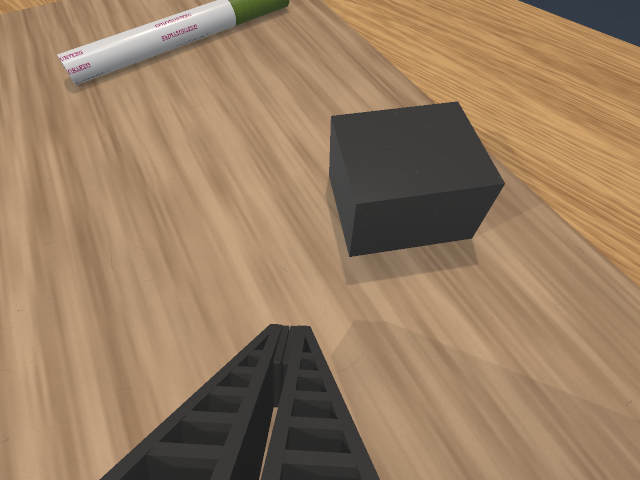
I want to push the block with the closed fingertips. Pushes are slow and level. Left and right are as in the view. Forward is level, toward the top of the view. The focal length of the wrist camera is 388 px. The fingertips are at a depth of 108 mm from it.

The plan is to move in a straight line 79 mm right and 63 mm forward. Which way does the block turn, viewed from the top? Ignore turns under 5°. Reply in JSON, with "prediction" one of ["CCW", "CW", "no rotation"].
{"prediction": "CCW"}

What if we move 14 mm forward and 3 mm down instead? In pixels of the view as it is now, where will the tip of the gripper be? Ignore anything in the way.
[292, 302]
